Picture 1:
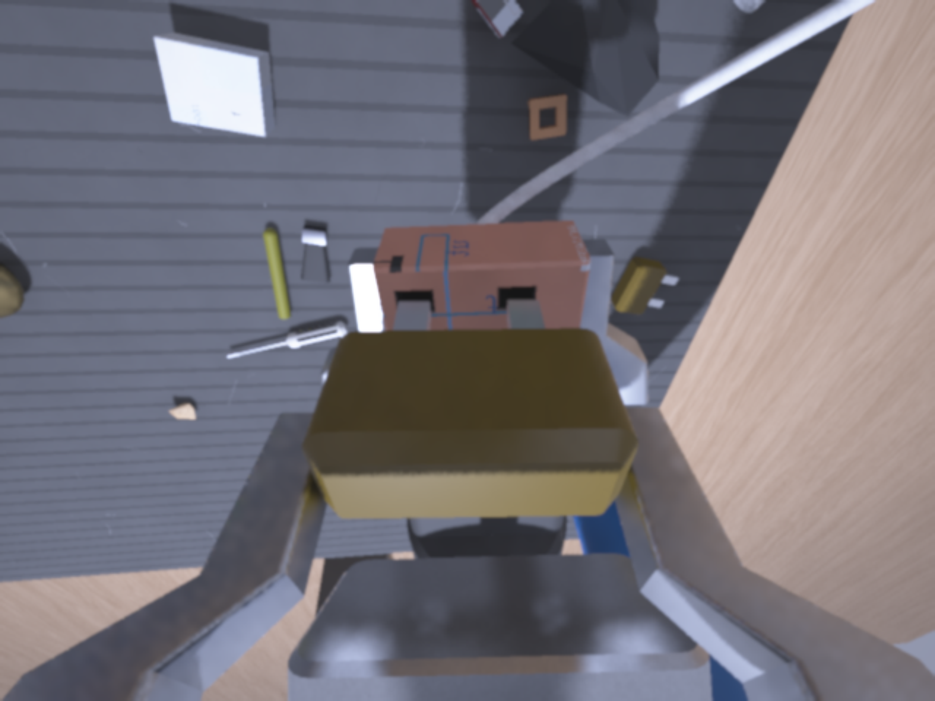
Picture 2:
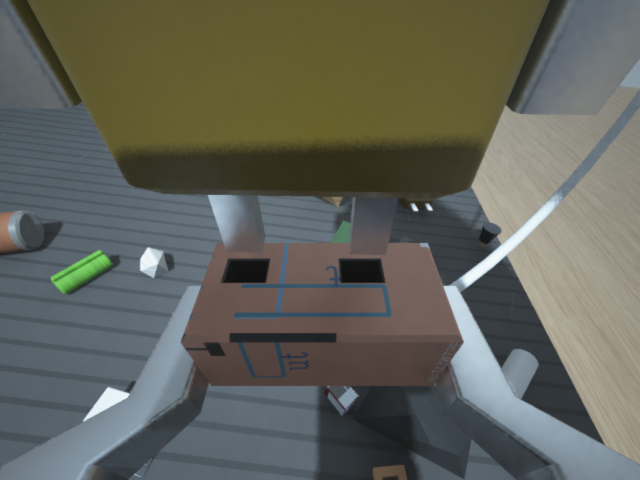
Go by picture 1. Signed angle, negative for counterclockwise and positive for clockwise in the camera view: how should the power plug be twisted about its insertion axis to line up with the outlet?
-2°

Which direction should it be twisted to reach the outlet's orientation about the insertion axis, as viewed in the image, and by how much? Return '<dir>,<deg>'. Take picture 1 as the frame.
counterclockwise,2

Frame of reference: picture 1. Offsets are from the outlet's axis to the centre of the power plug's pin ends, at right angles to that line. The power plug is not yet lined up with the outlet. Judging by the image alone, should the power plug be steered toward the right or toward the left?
Toward the left

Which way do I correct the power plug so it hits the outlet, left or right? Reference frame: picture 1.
left

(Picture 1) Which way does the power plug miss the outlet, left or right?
right

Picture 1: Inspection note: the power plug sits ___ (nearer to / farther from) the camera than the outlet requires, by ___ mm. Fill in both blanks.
Nearer to, 1.5 mm

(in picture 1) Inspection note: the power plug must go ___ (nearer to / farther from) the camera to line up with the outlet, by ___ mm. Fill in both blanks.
Farther from, 1.5 mm
